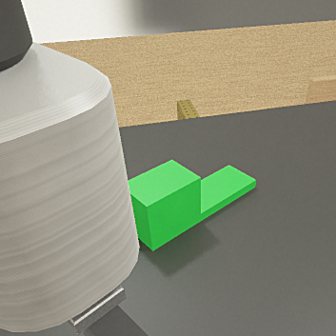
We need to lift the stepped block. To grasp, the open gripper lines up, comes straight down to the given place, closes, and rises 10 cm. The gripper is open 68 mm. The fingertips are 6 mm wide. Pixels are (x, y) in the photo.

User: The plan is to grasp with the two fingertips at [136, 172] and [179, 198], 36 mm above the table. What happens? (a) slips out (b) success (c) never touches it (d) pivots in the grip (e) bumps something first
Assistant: e
